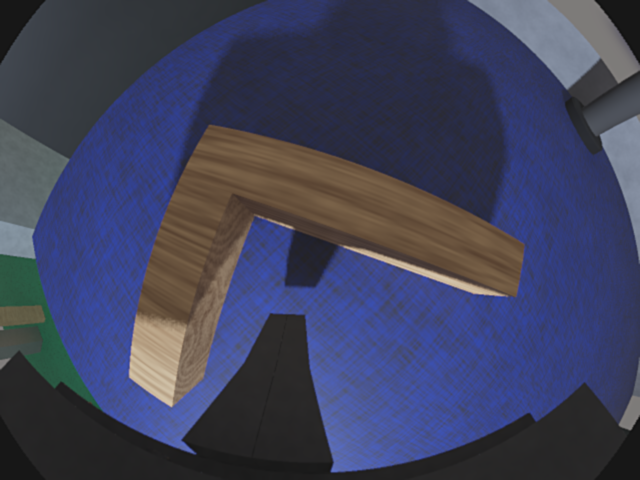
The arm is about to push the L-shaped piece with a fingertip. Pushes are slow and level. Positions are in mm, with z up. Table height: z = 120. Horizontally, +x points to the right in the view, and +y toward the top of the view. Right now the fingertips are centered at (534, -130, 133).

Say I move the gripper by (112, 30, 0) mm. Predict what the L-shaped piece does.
It slides, and turns counterclockwise by about 10° (seen from above).

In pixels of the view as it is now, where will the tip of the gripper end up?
(504, 246)

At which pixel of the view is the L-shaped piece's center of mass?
(295, 249)
